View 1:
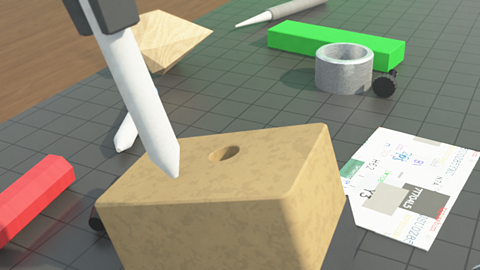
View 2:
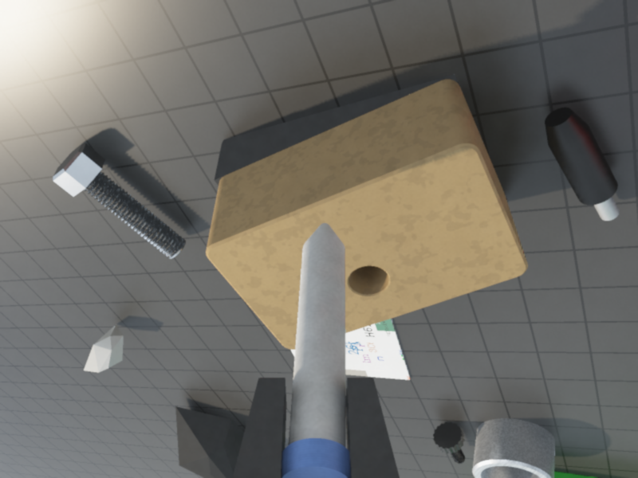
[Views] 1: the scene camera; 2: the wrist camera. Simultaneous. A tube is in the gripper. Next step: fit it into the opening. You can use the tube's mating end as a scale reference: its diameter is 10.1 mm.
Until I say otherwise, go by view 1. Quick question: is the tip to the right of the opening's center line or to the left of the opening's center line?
left
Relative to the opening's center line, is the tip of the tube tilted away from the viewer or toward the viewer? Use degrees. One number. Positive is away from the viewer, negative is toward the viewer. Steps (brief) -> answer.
Tip at (174, 176)
30 mm back along its center line: (139, 94)
If it were straight, that would be at (141, 92)
The difference has a component of 1.0 px toward the viewer
At about 0.86 px/mm, that's 1.0 / 0.86 = 1.2 mm
Its rear end leans asin(1.2 / 30) = 2° that way, so its tip points away from the viewer
Answer: 2
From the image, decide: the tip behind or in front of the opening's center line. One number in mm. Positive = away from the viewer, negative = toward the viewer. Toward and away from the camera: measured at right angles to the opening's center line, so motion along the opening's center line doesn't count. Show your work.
View 1: tip at (174, 176), opening at (224, 153)
View 2: tip at (324, 227), opening at (368, 281)
Let g be the gap along the axis, d the offset away from view 1's camera, and s the offset to the right in view 1
s ≈ -18.9 mm
In view 1 it looks -1.8 mm out along the axis: 0.92 g + 0.4 d + 0.02 s = -1.8
In view 2 it looks -9.9 mm across the axis (right is positive): 0.84 d - 0.55 s = -9.9
Solving: g = 9.0 mm, d = -24.2 mm
Answer: -24.2
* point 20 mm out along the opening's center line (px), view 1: (207, 105)
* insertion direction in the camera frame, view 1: [0.29, 0.88, 0.38]
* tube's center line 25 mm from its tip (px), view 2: (322, 297)
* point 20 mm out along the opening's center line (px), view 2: (372, 334)
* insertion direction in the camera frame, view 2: [0.01, -0.67, 0.74]
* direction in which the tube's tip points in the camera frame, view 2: [0.03, -0.64, 0.77]
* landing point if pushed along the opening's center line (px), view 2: (324, 204)
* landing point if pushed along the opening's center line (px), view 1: (184, 199)
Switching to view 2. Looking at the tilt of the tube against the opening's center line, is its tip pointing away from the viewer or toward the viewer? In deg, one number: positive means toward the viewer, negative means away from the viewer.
-2
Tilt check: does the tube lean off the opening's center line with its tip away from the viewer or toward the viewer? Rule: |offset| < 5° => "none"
none
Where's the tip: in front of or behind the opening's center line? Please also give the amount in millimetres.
28.7 mm in front
